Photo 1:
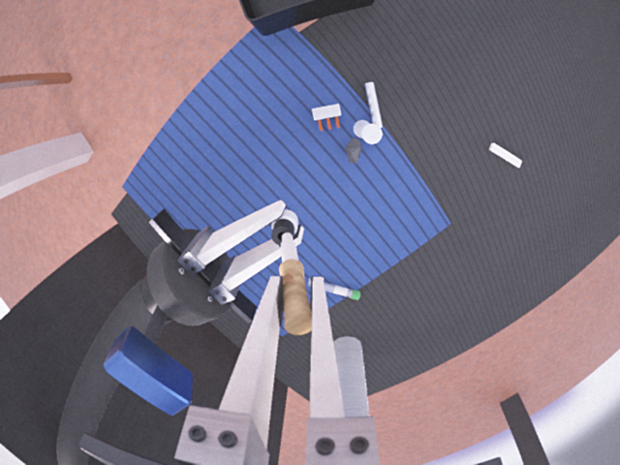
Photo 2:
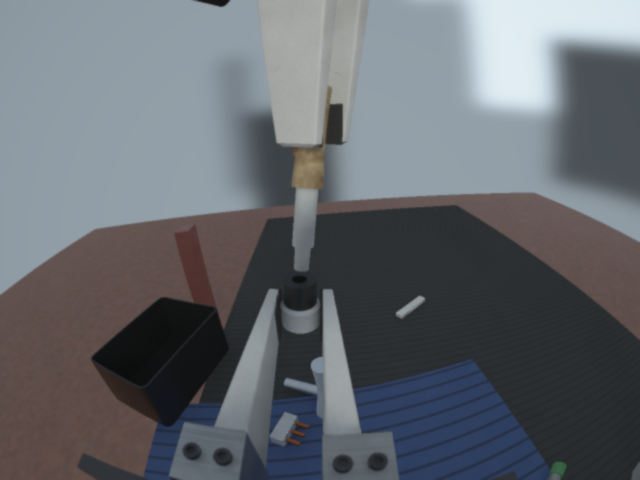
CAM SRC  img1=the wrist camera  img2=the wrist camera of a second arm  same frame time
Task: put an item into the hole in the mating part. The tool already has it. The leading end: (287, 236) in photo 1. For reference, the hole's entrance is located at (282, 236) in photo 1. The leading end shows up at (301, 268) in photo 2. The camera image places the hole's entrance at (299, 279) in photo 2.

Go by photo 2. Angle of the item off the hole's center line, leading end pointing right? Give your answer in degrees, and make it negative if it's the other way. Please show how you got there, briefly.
Leading end at (301, 268)
50 mm back along its center line: (310, 148)
If it were straight, that would be at (298, 149)
The difference has a component of 12.3 px right
At about 2.62 px/mm, that's 12.3 / 2.62 = 4.7 mm
Its tail end leans asin(4.7 / 50) = 5° that way, so its leading end points left
=> -5

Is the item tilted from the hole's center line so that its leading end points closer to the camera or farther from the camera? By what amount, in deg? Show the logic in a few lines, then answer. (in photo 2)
If it were straight, the item would be seen about 61° from end-on
It's seen about 69° from end-on
Its tail end leans 69 - 61 = 8° farther from the camera, so its leading end points closer to the camera
=> Closer, 8 deg

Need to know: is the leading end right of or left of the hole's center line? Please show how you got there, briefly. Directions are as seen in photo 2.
Leading end at (301, 268), hole at (299, 279)
Gap along the axis ≈ 2.9 mm
Pushed straight in, it lands at (301, 274)
Its miss has a component of 2.5 px right
Scale that way ≈ 2.35 px/mm
Offset = 2.5 / 2.35 = 1.1 mm
=> Right

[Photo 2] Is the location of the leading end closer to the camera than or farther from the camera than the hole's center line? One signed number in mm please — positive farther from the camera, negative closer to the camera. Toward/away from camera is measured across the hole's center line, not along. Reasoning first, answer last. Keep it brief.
Photo 2: leading end at (301, 268), hole at (299, 279)
Photo 1: leading end at (287, 236), hole at (282, 236)
Let g be the gap along the axis, d the offset away from photo 2's camera, and s the offset to the right in photo 2
s ≈ 1.0 mm
In photo 2 it looks 4.4 mm out along the axis: 0.86 g + 0.51 d = 4.4
In photo 1 it looks -0.4 mm out along the axis: 0.51 g - 0.68 d + 0.53 s = -0.4
Solving: g = 3.0 mm, d = 3.6 mm
=> 3.6
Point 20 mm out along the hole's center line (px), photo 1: (278, 253)
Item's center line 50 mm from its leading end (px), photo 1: (294, 286)
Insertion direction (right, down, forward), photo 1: [0.02, -0.48, 0.87]
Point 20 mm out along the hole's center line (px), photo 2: (297, 235)
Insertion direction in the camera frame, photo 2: [0.00, 0.92, 0.39]
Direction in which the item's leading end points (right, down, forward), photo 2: [-0.08, 0.96, 0.26]
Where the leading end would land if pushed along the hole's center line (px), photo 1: (287, 234)

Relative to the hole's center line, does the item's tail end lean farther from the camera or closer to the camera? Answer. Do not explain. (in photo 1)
Closer

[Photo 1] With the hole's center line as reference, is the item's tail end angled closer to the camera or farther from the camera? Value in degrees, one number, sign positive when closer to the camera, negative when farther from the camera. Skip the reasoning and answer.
2

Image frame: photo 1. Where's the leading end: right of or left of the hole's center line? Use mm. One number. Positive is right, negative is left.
3.1
